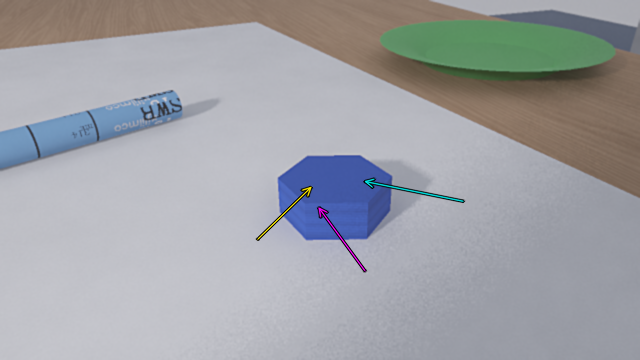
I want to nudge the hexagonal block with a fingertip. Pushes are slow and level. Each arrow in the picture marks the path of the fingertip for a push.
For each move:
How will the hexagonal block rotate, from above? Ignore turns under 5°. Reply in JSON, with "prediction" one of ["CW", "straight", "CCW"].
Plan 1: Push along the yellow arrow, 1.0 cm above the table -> {"prediction": "CW"}
